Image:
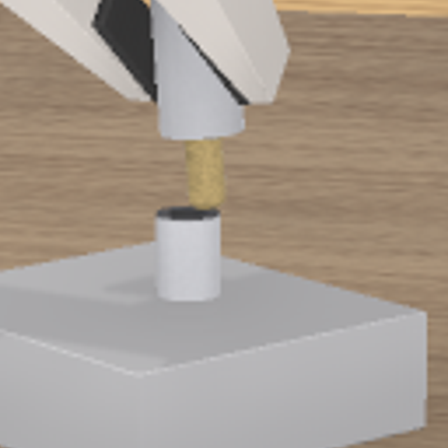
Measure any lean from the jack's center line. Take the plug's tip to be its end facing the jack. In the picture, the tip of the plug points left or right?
right

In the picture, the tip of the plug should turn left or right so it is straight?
left

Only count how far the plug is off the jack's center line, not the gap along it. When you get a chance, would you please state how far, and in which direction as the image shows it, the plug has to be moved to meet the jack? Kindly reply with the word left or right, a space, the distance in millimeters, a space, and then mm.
left 2.9 mm

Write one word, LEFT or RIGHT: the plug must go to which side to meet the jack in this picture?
LEFT

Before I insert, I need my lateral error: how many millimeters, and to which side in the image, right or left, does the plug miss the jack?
2.9 mm, right
